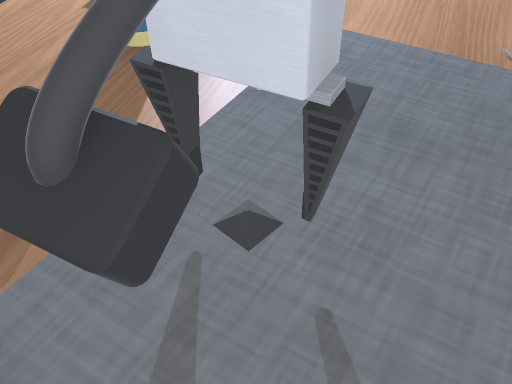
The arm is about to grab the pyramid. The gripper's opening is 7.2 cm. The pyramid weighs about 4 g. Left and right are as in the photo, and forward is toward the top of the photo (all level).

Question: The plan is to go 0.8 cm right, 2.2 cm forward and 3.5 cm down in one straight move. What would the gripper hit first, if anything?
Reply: The table
